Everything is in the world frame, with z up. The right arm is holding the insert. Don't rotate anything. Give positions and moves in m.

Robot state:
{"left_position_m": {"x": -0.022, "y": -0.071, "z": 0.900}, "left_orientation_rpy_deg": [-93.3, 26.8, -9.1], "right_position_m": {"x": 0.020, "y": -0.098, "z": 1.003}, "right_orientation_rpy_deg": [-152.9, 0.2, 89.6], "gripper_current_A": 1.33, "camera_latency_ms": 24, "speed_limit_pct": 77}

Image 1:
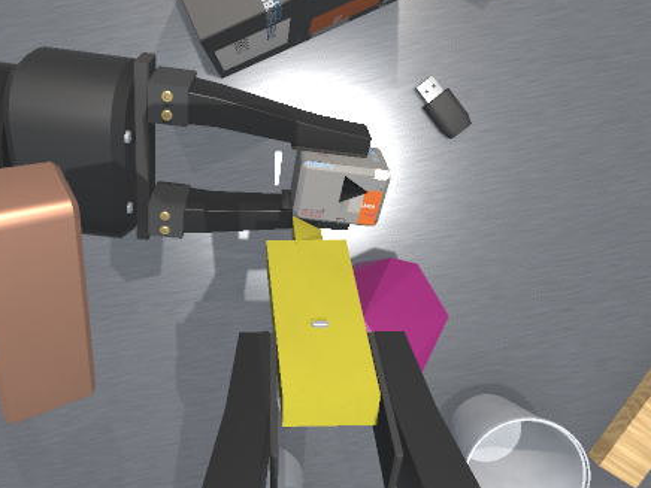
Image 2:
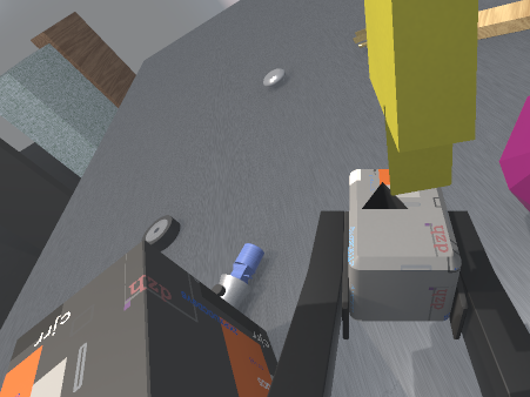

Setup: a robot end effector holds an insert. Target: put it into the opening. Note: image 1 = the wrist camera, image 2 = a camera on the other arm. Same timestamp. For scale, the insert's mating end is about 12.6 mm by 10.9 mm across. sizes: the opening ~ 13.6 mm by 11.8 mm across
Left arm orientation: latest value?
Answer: [-93.3, 26.8, -9.1]

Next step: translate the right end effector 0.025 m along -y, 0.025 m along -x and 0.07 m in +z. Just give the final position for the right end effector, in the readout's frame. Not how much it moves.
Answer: {"x": -0.005, "y": -0.123, "z": 1.073}
